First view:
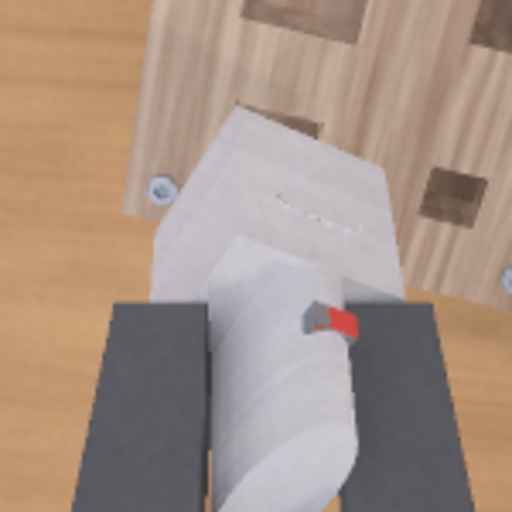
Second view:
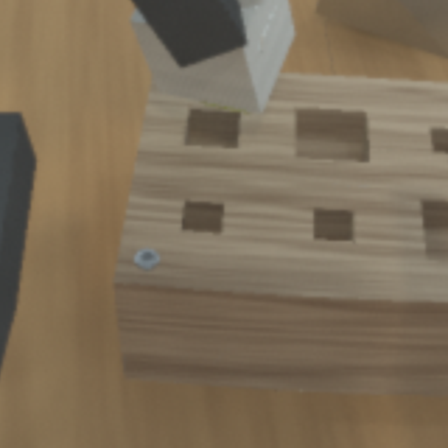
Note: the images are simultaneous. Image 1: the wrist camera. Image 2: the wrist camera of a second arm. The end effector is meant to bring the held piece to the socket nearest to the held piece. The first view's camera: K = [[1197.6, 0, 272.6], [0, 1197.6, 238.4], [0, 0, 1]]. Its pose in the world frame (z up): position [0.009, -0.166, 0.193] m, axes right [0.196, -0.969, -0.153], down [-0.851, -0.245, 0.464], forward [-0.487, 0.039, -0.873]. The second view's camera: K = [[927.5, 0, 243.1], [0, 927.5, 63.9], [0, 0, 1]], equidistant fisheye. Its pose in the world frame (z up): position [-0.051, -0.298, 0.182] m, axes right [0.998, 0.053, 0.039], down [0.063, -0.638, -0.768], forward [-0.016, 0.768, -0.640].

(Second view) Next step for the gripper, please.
Swing the held piece's back end 12° to the right and 13° further from the camera, pivoting on its tip. Roll it 18° anticlockwise, as seen from its back end. Move the held piece 4.4 mm to the left. Then push it straight in.

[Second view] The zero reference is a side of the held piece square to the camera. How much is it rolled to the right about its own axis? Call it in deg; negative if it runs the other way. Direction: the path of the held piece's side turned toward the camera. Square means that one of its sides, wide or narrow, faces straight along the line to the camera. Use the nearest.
-34

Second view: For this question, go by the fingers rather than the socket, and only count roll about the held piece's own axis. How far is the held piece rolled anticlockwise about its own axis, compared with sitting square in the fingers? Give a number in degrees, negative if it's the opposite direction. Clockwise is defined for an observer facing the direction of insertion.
-29

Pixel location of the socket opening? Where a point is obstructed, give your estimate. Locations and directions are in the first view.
(271, 152)

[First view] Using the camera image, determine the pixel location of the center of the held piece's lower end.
(265, 157)

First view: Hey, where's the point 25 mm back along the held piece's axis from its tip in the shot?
(271, 297)

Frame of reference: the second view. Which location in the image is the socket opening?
(213, 126)

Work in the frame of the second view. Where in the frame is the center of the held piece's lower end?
(235, 88)

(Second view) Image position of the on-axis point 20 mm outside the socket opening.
(214, 52)

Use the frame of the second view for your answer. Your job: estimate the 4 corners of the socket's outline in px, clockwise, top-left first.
(189, 107), (240, 110), (237, 146), (184, 143)

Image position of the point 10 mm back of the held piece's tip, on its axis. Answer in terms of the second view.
(226, 58)

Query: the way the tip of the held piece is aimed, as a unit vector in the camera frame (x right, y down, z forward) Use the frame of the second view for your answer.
[0.17, 0.60, 0.78]

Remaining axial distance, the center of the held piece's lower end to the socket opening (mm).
11.1 mm

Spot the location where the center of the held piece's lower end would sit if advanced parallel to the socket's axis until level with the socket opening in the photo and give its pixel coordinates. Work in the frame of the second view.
(233, 128)

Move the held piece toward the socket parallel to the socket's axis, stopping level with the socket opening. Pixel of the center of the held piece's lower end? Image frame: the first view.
(278, 123)

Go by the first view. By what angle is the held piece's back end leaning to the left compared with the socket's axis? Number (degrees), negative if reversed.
-14

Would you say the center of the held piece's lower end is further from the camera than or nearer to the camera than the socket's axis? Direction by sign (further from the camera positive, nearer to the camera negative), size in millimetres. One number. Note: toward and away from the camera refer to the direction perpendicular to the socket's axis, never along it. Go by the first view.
-4.3

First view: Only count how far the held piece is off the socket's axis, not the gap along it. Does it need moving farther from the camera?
Yes.
